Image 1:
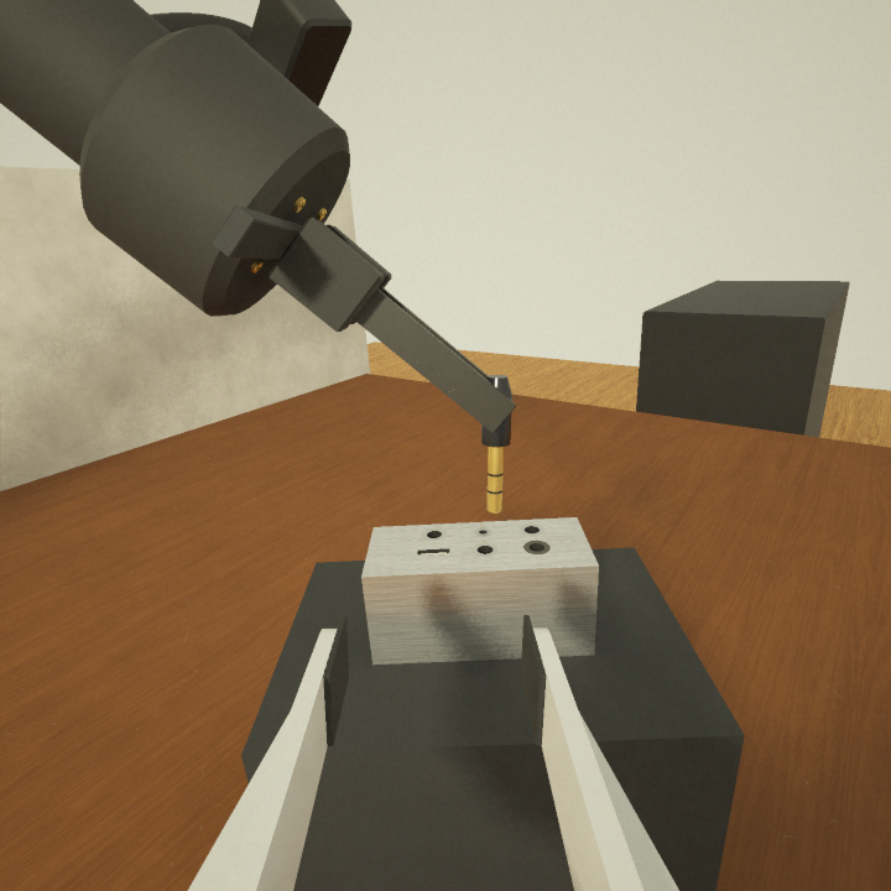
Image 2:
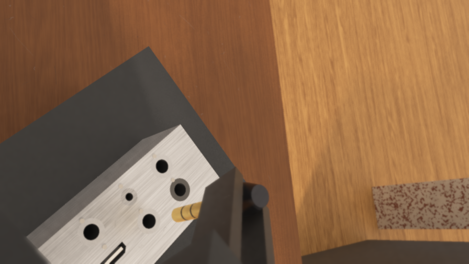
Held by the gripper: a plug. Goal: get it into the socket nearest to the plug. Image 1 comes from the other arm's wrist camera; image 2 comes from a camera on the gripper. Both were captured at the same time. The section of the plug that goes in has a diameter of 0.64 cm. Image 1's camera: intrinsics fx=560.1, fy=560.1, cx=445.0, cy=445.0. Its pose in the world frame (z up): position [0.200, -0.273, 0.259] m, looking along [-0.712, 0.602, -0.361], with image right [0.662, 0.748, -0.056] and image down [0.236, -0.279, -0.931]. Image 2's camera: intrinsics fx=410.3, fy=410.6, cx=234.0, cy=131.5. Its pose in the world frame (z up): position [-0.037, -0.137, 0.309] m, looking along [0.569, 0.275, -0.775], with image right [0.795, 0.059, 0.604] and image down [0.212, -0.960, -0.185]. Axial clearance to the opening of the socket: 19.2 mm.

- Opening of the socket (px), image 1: (485, 549)
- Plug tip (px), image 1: (494, 511)
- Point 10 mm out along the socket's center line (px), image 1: (484, 529)
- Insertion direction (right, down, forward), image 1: [0.06, 0.93, 0.36]
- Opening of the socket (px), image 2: (149, 221)
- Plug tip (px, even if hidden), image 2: (176, 215)
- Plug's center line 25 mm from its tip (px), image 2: (207, 208)
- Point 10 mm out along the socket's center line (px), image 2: (158, 220)
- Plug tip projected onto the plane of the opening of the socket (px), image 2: (156, 216)
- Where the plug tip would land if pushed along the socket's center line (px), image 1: (495, 550)

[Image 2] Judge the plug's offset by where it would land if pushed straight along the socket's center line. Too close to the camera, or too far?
Too far.

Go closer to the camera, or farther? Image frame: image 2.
Closer.

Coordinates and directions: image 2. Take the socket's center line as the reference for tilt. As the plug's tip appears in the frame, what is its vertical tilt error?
Tip tilted down
